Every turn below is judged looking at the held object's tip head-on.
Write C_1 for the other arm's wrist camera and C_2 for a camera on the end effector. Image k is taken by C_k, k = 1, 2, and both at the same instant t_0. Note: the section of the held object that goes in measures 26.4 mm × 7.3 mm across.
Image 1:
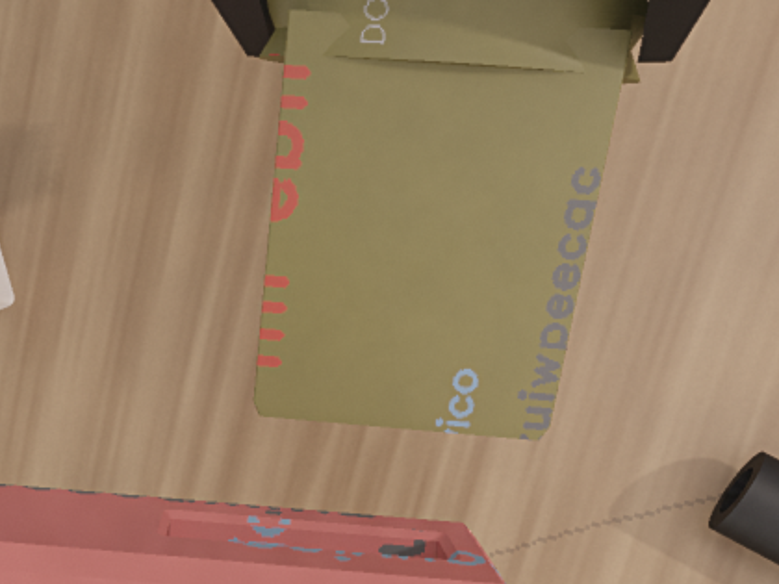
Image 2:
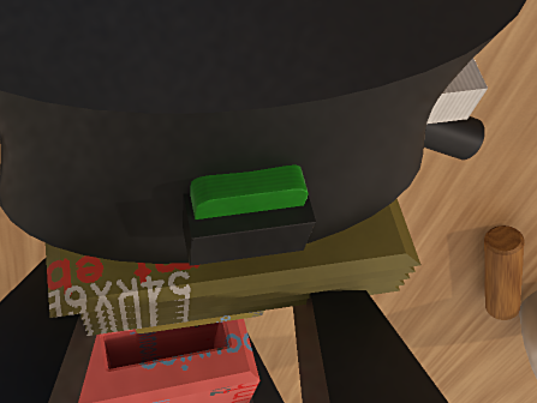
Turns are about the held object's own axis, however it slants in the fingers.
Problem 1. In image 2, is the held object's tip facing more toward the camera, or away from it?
away
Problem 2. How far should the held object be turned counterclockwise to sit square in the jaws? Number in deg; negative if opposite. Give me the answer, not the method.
+14
